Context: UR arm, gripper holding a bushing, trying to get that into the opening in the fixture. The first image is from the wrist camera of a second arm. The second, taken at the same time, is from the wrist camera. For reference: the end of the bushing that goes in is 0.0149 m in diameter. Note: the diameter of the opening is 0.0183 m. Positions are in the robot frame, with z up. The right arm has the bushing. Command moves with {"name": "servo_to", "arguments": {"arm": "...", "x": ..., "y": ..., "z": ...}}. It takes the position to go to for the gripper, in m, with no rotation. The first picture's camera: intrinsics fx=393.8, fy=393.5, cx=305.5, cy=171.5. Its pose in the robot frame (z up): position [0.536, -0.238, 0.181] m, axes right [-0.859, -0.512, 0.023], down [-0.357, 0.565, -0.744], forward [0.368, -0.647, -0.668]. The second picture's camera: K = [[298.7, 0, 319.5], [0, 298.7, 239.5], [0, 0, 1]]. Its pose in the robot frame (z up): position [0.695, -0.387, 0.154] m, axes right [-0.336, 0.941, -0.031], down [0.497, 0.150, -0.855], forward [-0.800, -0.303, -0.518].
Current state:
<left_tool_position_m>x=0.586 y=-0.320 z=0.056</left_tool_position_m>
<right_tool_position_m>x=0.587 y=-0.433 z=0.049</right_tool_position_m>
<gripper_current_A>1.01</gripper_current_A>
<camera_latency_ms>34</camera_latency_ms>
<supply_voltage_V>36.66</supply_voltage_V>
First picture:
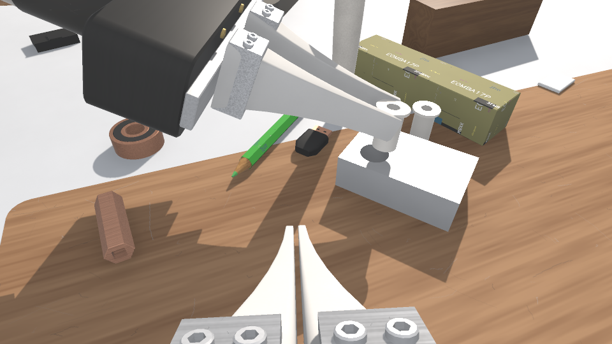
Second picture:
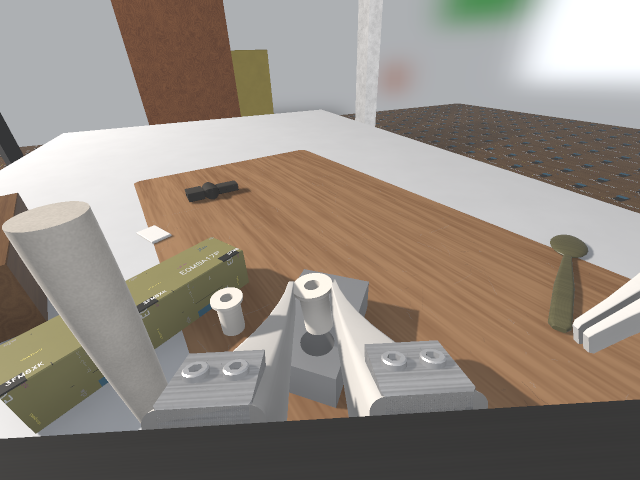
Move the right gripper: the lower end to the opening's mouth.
{"name": "servo_to", "arguments": {"arm": "right", "x": 0.592, "y": -0.433, "z": 0.041}}

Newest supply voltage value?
36.66 V

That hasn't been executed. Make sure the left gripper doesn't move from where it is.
{"name": "servo_to", "arguments": {"arm": "left", "x": 0.586, "y": -0.320, "z": 0.056}}
